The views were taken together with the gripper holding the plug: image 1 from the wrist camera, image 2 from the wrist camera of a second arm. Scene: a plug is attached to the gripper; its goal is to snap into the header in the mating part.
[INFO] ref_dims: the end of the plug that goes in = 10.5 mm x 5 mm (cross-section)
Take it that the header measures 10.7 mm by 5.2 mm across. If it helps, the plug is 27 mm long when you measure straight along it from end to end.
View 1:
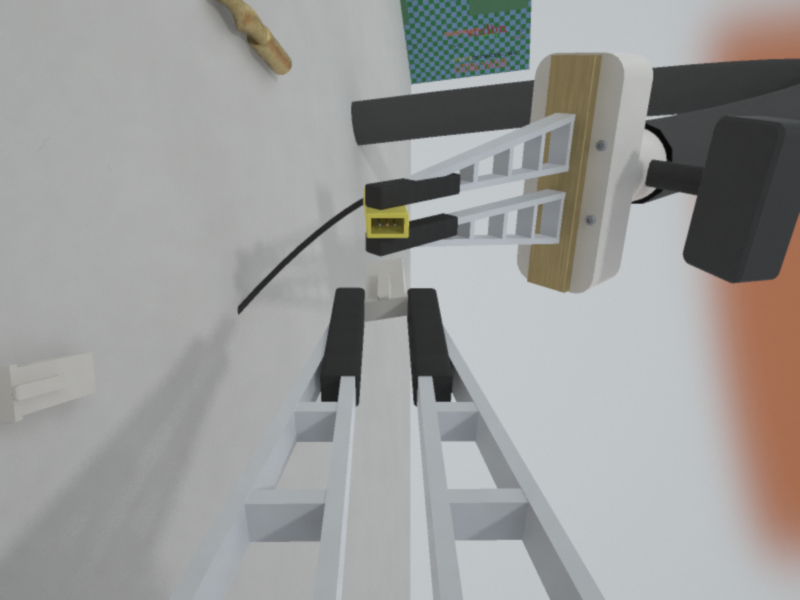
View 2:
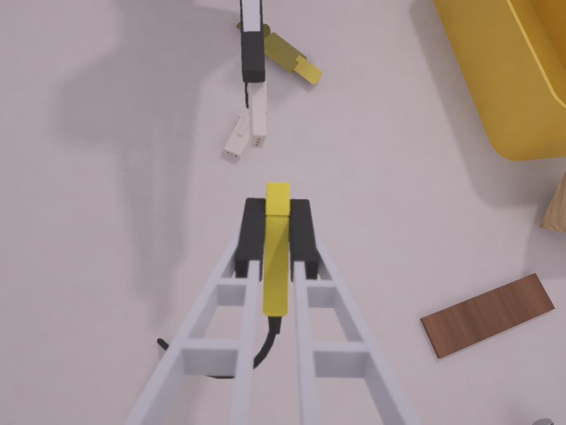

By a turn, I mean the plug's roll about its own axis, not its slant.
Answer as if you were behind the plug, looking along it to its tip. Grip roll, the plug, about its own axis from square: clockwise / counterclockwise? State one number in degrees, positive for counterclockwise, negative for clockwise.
+10

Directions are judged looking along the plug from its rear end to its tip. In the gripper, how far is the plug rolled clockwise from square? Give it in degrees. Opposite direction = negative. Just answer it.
-10

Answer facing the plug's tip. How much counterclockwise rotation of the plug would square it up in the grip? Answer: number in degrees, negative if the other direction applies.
+10

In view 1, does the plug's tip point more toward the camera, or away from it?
Away
